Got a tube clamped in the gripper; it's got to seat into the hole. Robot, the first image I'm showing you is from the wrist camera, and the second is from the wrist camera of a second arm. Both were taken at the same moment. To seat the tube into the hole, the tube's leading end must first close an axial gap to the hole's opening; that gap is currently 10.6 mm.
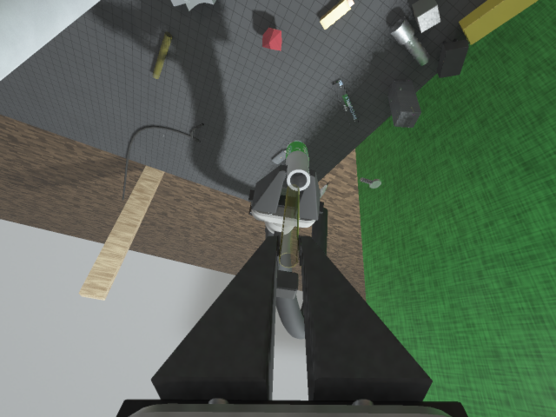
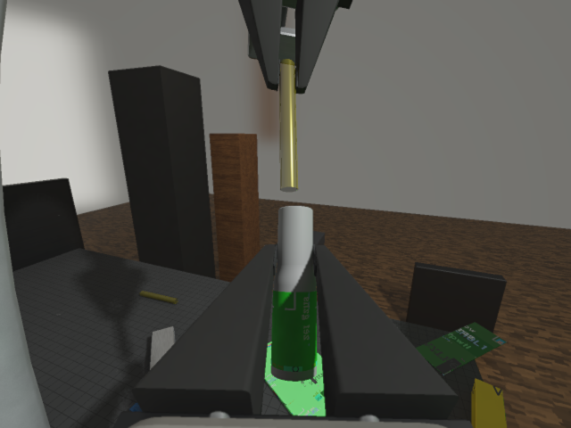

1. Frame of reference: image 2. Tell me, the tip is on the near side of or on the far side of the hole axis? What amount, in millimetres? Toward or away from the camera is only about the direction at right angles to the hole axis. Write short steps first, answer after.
Image 2: tip at [289, 189], hole at [295, 209]
Image 1: tip at [293, 189], hole at [298, 180]
Let g be the gap along the axis, d the offset away from image 2's camera, and s the offset to the right in image 2
s ≈ -3.8 mm
In image 2 it looks 11.3 mm out along the axis: 0.97 g - 0.22 d = 11.3
In image 1 it looks 7.1 mm out along the axis: 0.4 g - 0.89 d + 0.22 s = 7.1
Solving: g = 10.7 mm, d = -4.1 mm
=> 4.1 mm to the near side
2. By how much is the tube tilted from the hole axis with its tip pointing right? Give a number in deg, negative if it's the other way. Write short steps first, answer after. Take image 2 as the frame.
Tip at [289, 189]
50 mm back along its center line: [287, 110]
If it were straight, that would be at [290, 110]
The difference has a component of 2.8 px left
At about 1.66 px/mm, that's 2.8 / 1.66 = 1.7 mm
Its back end leans asin(1.7 / 50) = 2° that way, so its tip points right
=> +2
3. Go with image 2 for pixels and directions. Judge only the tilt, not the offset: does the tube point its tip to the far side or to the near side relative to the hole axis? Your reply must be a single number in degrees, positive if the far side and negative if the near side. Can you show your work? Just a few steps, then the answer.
Tip at [289, 189]
50 mm back along its center line: [287, 110]
If it were straight, that would be at [290, 110]
The difference has a component of 0.4 px to the near side
At about 0.99 px/mm, that's 0.4 / 0.99 = 0.4 mm
Its back end leans asin(0.4 / 50) = 0° that way
=> 0
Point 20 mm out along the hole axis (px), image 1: [299, 191]
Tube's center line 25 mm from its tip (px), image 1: [292, 205]
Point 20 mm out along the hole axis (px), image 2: [295, 176]
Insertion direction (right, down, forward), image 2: [-0.01, 0.98, -0.22]
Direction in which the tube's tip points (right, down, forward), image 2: [0.02, 0.98, -0.21]
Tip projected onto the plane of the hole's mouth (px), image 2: [288, 208]
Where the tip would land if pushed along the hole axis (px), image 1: [293, 184]
